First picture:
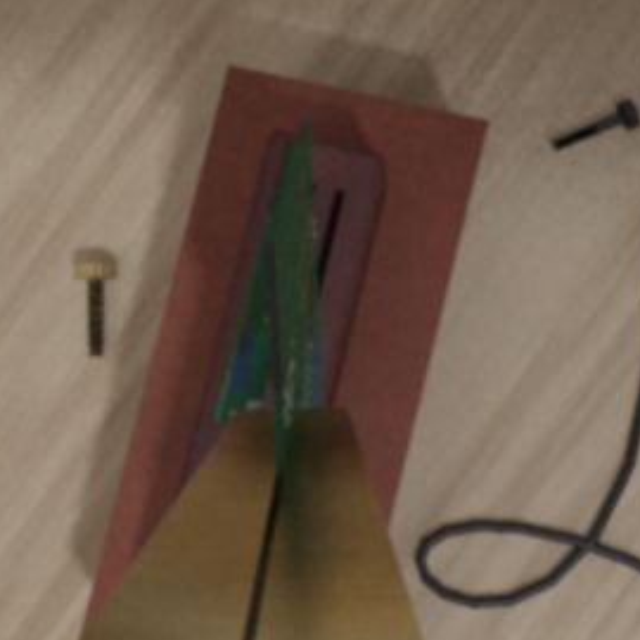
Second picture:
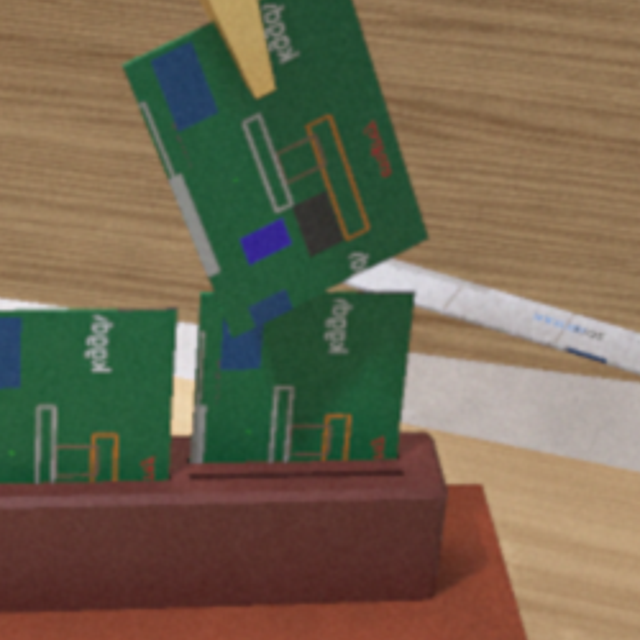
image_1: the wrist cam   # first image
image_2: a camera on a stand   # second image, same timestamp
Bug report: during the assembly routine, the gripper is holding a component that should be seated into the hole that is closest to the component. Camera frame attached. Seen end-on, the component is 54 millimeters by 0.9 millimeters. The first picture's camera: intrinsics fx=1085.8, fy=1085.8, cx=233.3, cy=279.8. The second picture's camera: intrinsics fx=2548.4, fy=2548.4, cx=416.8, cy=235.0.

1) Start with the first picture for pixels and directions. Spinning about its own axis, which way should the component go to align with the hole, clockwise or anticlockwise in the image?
It should go clockwise.

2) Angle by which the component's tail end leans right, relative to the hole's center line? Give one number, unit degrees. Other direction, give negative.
2

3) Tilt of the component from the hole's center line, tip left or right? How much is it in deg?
Left, 2 degrees

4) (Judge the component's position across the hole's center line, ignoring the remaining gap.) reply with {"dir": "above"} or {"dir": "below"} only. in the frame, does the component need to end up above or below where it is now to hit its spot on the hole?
{"dir": "below"}

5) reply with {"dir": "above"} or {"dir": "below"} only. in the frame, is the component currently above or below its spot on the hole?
{"dir": "above"}

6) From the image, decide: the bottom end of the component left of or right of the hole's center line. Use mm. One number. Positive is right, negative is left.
5

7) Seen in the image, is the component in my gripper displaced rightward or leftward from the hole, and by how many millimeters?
Rightward, 5 mm

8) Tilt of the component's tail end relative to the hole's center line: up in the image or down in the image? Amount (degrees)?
Down, 22 degrees

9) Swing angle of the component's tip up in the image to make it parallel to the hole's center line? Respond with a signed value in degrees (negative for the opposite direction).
-22
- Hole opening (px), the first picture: [311, 306]
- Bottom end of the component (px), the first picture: [314, 269]
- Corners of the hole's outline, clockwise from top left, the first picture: [335, 188], [346, 191], [286, 426], [276, 423]
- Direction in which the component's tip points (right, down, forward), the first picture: [0.11, -0.28, 0.95]
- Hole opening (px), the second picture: [297, 474]
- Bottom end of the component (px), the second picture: [331, 287]
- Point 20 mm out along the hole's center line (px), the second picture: [302, 411]
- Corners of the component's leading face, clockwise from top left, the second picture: [236, 334], [423, 240], [424, 242], [238, 336]
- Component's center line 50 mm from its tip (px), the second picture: [275, 134]
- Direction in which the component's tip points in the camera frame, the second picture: [0.24, 0.72, 0.65]
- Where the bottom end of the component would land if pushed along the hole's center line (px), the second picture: [313, 485]
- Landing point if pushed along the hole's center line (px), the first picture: [333, 295]
